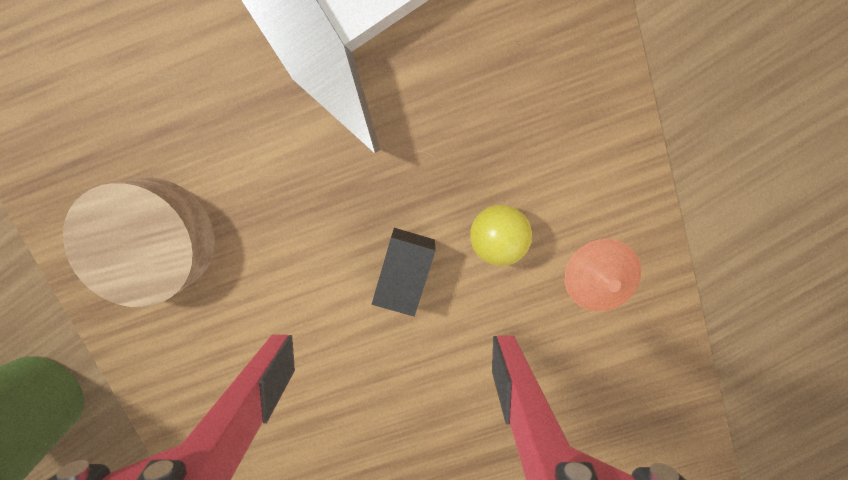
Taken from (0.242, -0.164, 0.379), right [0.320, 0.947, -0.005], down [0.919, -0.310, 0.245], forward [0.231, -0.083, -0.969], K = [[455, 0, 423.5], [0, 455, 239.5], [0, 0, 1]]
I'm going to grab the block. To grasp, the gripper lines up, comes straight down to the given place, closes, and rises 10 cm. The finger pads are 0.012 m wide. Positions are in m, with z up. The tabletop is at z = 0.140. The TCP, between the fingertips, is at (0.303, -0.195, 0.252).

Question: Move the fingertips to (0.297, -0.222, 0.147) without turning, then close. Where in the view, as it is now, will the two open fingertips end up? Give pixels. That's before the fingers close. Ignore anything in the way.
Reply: (297, 261) and (412, 261)

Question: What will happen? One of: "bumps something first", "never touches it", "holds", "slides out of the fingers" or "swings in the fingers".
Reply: bumps something first
